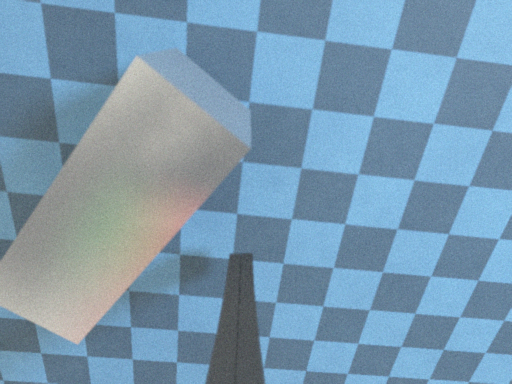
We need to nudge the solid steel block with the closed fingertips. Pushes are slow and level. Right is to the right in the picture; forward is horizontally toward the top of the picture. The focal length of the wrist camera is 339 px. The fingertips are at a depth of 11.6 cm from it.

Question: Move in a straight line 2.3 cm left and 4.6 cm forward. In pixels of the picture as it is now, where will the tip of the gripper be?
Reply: (157, 134)

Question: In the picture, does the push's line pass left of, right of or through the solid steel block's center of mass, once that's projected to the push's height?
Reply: Right of it

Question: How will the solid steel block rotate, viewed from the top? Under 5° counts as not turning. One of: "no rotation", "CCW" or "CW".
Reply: CCW
